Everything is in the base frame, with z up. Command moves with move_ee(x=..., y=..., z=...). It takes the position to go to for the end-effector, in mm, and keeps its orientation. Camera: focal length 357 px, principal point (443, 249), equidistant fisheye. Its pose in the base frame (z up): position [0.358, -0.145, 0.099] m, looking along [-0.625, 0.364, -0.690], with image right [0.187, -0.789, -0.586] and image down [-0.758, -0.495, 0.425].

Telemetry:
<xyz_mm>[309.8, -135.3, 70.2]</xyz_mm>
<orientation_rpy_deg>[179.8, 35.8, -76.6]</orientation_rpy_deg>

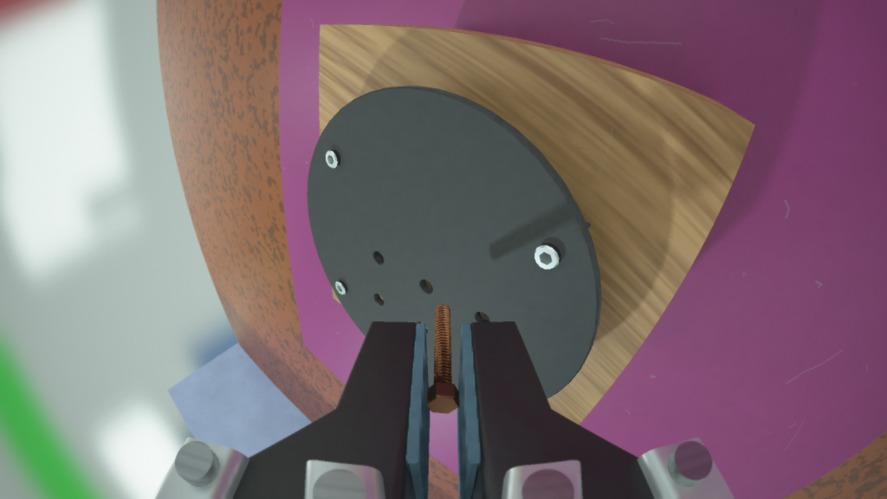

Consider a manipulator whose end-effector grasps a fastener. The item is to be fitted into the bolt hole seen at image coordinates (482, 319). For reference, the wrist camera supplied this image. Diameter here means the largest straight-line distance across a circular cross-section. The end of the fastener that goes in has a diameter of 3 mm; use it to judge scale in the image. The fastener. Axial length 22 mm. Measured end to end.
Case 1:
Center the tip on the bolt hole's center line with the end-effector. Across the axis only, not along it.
move_ee(x=304.0, y=-140.9, z=70.2)
